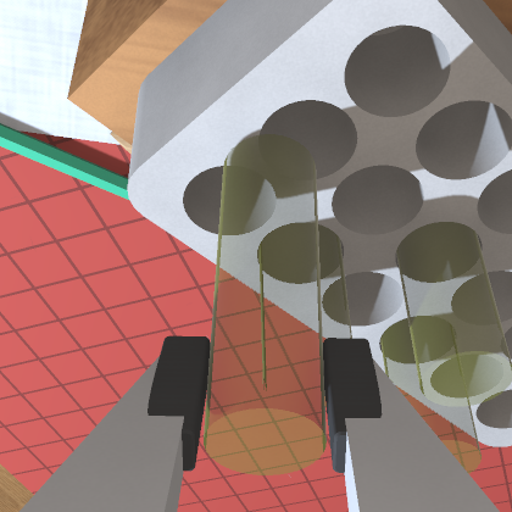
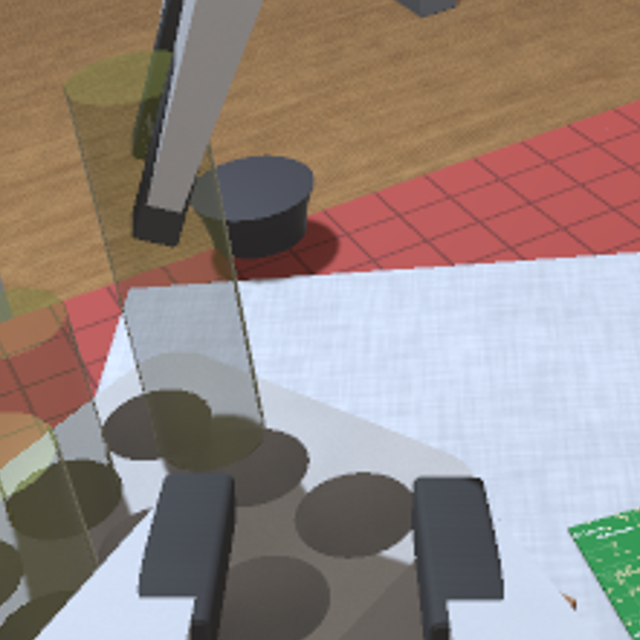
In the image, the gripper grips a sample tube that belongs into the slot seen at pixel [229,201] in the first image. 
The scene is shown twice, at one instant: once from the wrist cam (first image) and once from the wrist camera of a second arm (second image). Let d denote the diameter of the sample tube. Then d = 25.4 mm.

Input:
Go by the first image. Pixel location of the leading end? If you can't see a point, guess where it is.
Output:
(269, 169)
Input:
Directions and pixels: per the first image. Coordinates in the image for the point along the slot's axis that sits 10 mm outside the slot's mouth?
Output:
(229, 226)
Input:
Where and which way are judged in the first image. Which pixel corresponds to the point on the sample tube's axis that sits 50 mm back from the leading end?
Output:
(267, 306)
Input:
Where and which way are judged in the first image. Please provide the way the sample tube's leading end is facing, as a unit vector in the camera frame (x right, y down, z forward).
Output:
[0.00, -0.75, 0.66]
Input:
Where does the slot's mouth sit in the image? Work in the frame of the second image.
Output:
(156, 424)
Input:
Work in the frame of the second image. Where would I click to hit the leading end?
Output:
(212, 438)
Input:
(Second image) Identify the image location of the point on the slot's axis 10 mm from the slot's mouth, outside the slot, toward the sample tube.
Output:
(147, 391)
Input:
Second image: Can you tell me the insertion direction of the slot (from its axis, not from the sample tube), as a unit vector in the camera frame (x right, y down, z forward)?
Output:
[0.12, 0.76, 0.64]
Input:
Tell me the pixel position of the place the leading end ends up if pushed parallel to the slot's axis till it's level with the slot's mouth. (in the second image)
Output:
(213, 444)
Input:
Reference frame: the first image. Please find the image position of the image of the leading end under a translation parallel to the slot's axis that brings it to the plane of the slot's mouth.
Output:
(269, 165)
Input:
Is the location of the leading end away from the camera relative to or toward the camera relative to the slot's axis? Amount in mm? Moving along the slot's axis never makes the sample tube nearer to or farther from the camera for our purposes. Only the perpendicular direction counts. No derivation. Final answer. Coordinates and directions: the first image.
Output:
Toward, 13.0 mm
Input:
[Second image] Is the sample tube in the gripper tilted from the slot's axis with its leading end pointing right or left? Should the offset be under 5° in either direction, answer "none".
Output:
none
